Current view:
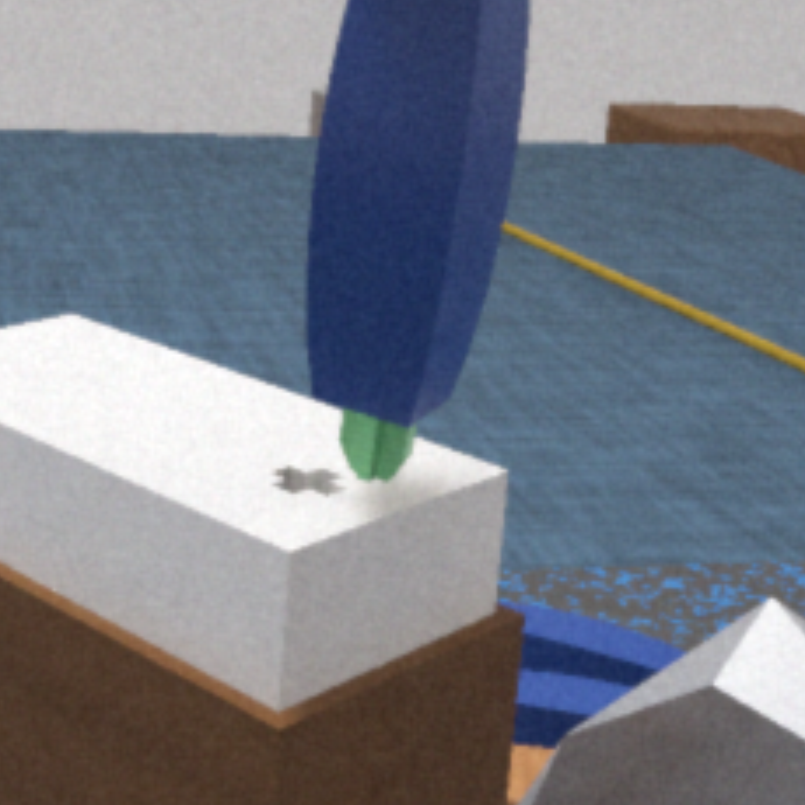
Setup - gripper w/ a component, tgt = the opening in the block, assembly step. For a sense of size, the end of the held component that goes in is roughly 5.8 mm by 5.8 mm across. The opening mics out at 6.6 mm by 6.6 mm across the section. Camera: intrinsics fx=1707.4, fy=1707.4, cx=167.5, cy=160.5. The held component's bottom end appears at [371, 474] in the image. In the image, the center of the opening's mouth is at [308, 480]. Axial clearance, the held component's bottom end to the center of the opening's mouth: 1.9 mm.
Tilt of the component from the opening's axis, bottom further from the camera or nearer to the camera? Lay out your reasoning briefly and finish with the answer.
If it were straight, the component would be seen about 69° from end-on
It's seen about 67° from end-on
Its tail end leans 69 - 67 = 2° nearer to the camera, so its bottom points further from the camera
So: further

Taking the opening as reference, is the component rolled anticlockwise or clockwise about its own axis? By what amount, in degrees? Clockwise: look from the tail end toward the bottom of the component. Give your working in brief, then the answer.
Across its bottom, its midline runs from [352, 468] to [390, 480]
Matched to the opening, that would run from [355, 466] to [387, 481]
So it's rolled about 16° anticlockwise
So: anticlockwise, 16°

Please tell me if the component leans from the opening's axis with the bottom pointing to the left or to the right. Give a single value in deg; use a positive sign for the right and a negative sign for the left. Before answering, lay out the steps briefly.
Bottom at [371, 474]
30 mm back along its center line: [423, 118]
If it were straight, that would be at [399, 112]
The difference has a component of 24.1 px to the right
At about 12.93 px/mm, that's 24.1 / 12.93 = 1.9 mm
Its tail end leans asin(1.9 / 30) = 4° that way, so its bottom points to the left
So: -4

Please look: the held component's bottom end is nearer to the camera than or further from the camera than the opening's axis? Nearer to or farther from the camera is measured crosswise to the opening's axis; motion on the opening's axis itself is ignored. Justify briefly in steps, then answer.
Bottom at [371, 474], opening at [308, 480]
Gap along the axis ≈ 1.9 mm
Pushed straight in, it lands at [369, 495]
Its miss has a component of 9.1 px nearer to the camera
Scale that way ≈ 4.42 px/mm
Offset = 9.1 / 4.42 = 2.1 mm
So: nearer

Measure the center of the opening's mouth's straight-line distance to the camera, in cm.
14.6 cm

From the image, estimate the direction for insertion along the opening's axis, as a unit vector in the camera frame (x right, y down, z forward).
[-0.05, 0.98, 0.18]

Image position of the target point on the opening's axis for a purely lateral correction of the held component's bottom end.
[309, 459]

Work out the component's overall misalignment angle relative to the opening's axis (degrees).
5°
